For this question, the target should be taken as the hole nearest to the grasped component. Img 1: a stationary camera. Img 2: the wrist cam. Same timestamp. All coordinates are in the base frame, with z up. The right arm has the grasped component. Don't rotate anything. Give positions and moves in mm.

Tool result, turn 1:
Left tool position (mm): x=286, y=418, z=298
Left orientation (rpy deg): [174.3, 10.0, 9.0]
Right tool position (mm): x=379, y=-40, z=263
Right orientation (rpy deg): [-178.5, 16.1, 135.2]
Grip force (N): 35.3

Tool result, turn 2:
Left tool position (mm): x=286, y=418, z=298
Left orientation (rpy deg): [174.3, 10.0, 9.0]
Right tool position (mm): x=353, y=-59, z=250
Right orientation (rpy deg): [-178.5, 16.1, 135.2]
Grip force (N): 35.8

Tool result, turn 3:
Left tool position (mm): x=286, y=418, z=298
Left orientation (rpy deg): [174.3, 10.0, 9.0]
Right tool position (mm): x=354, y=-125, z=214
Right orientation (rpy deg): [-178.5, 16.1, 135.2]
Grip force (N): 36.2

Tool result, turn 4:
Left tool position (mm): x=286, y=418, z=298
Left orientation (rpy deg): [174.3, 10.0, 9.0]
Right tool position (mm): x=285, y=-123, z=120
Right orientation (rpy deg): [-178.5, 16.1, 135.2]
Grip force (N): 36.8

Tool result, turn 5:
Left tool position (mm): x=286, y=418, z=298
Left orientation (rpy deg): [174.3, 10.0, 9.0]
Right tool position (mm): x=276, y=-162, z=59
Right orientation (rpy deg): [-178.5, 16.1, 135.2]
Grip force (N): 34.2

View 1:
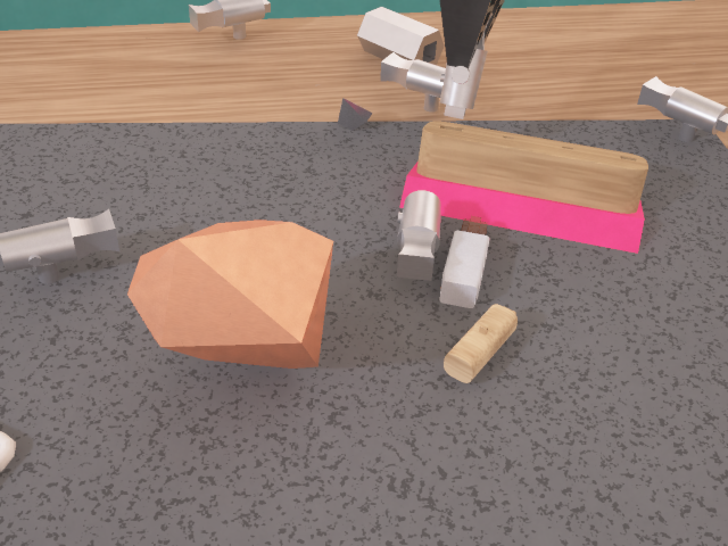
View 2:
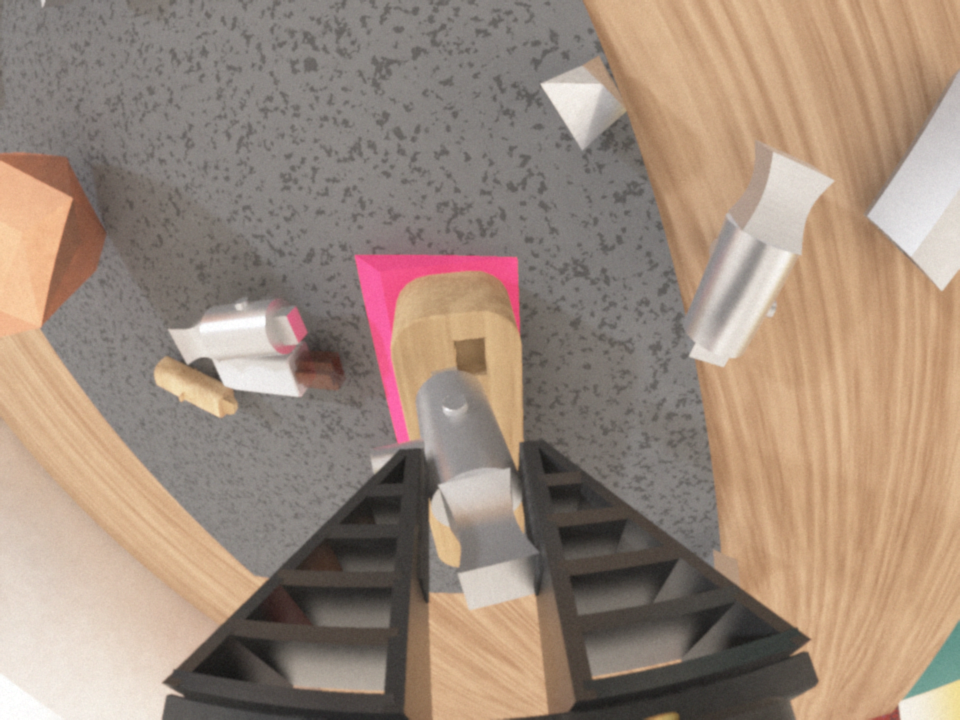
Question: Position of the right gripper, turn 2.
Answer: x=353, y=-59, z=250
